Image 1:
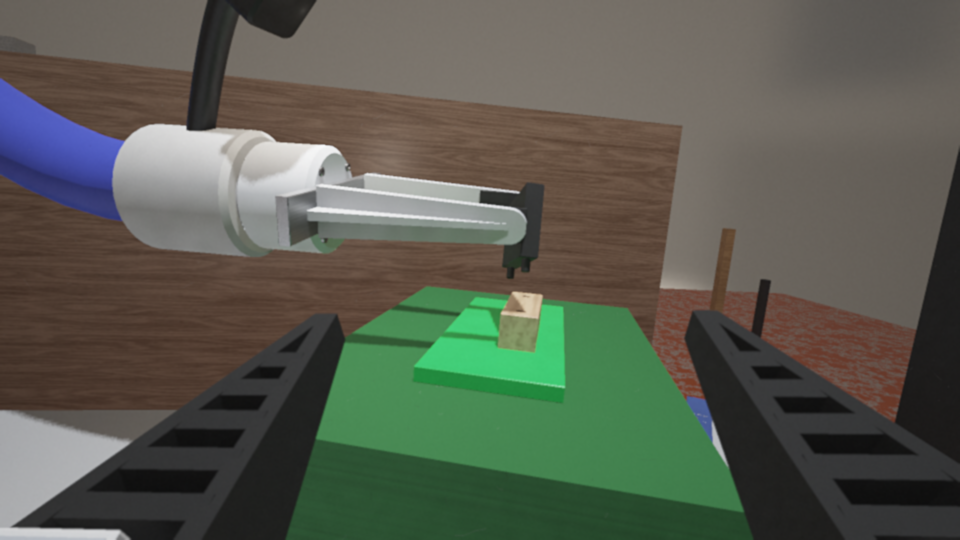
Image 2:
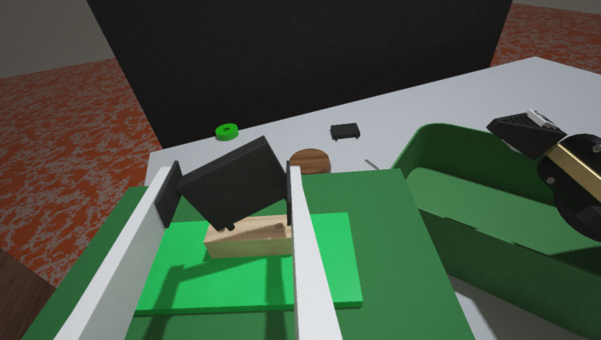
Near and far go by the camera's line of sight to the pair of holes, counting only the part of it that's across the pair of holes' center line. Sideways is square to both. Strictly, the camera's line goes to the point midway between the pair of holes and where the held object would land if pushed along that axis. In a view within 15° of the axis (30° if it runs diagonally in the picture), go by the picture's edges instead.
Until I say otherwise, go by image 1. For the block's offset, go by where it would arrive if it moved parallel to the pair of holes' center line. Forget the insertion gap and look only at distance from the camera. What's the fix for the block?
Move it away from the camera.

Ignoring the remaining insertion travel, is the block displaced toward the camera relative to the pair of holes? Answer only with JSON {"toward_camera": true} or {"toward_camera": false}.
{"toward_camera": true}

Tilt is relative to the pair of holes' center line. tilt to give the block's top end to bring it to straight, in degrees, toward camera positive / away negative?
+16°

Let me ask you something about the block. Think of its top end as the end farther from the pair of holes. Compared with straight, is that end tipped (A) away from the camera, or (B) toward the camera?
A

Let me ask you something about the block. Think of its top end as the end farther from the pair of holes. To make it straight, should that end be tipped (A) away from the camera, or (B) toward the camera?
B

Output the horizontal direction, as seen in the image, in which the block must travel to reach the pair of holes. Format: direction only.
right

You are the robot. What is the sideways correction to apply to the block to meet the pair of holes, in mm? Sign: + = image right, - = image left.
+5.1 mm

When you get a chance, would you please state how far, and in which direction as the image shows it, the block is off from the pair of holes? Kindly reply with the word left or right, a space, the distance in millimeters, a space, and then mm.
left 5.1 mm
